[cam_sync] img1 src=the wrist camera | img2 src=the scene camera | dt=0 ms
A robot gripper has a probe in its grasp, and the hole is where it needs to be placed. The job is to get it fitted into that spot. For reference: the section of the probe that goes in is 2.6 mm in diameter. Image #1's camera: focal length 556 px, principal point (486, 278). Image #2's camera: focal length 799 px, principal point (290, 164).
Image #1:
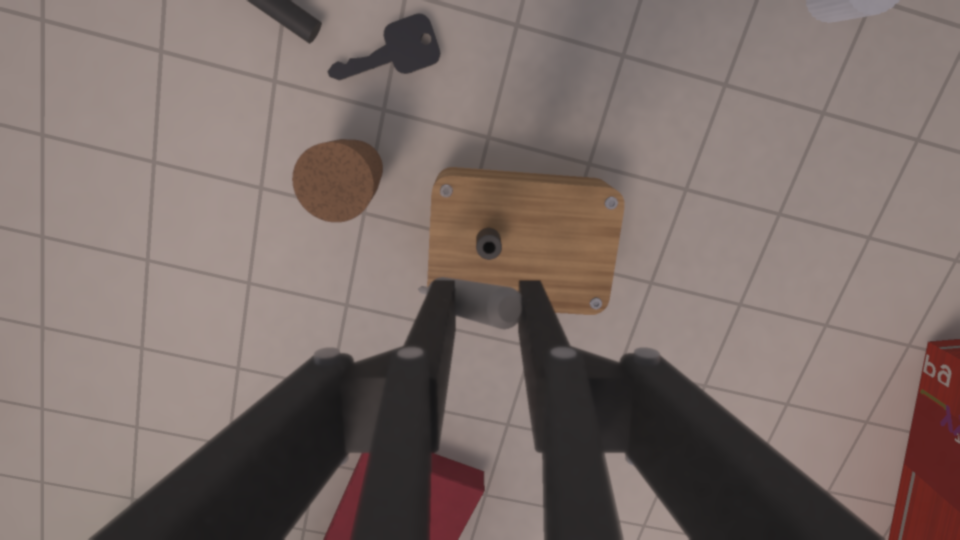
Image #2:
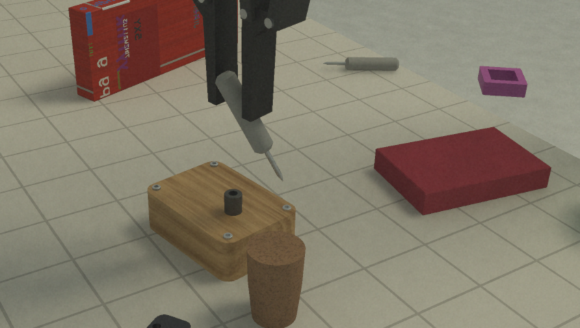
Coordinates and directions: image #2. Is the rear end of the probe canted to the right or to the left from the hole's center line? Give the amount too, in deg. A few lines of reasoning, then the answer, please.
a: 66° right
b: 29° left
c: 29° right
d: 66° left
Tip at (283, 181)
50 mm back along its center line: (235, 96)
If it were straight, that would be at (286, 90)
The difference has a component of 50.6 px to the left
At about 2.09 px/mm, that's 50.6 / 2.09 = 24.2 mm
Its rear end leans asin(24.2 / 50) = 29° that way, so its tip points to the right
So: b

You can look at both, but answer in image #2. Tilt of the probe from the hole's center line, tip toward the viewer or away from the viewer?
toward

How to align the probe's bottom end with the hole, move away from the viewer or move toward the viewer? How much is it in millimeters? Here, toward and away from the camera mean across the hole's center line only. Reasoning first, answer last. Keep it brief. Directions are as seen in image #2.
Image #2: tip at (283, 181), hole at (233, 193)
Image #1: tip at (418, 288), hole at (489, 247)
Let g be the gap along the axis, d the offset away from image #2's camera, and s the offset to the right in image #2
s ≈ 25.4 mm
In image #2 it looks 6.0 mm out along the axis: 0.85 g + 0.52 d - 0.02 s = 6.0
In image #1 it looks -25.8 mm across the axis (right is positive): 0.62 d - 0.79 s = -25.8
Solving: g = 13.3 mm, d = -9.2 mm
So: away, 9.2 mm
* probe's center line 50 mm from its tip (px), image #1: (486, 303)
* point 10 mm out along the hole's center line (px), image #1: (489, 255)
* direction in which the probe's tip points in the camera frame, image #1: [-0.47, -0.06, 0.88]
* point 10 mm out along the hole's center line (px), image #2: (233, 176)
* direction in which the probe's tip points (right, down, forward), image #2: [0.46, 0.83, 0.31]
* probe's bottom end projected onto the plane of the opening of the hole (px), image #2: (282, 203)
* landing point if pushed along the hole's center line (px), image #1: (421, 276)

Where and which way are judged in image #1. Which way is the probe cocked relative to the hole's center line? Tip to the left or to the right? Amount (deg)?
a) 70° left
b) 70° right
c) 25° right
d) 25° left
d

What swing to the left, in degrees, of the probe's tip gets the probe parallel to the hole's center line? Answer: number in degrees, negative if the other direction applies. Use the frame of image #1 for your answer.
-25
